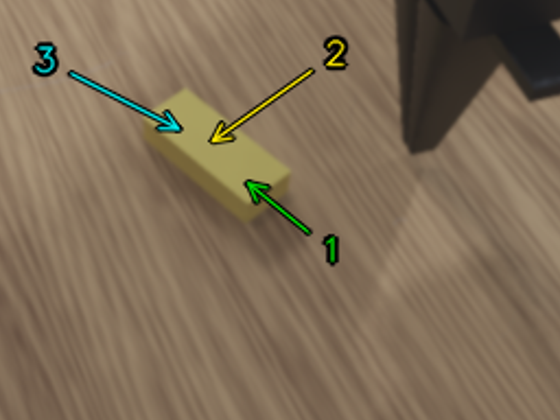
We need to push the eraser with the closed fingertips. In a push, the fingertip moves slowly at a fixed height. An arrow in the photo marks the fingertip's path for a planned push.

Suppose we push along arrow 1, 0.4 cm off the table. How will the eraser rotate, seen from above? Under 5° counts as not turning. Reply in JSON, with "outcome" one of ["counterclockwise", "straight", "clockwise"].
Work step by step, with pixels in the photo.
The push goes from (308, 232) to (248, 183).
In the photo, it goes mostly left.
The center of mass is at (214, 153).
The push's line passes through the center of mass.
Pushing left, through the center of mass, slides it with almost no turn.
Answer: {"outcome": "straight"}
